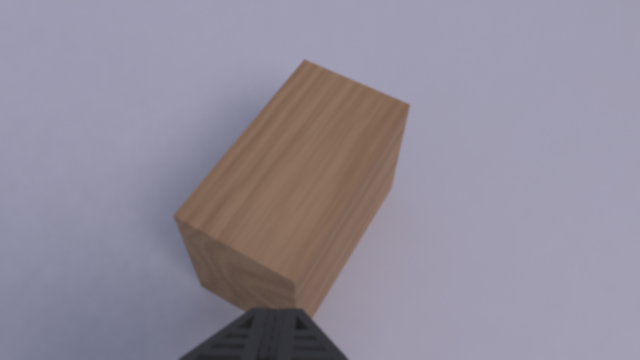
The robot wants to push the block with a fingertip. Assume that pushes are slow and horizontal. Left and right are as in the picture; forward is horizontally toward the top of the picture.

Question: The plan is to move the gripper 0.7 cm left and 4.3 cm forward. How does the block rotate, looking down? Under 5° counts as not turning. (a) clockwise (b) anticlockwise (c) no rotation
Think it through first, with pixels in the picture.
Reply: The push goes from (277, 323) to (258, 188).
In the picture, it goes mostly up.
The center of mass is at (301, 199). Projected to the push's height, it's at (300, 163).
The push's line passes left of the center of mass.
Pushing up, left of the center of mass, turns it clockwise.
Answer: a

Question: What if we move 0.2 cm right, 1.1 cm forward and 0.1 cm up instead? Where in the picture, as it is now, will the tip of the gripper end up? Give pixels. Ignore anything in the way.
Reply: (285, 284)

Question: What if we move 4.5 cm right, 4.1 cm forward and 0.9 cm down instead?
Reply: (423, 209)

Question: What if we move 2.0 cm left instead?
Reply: (200, 323)

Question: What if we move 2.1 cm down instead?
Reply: (280, 348)
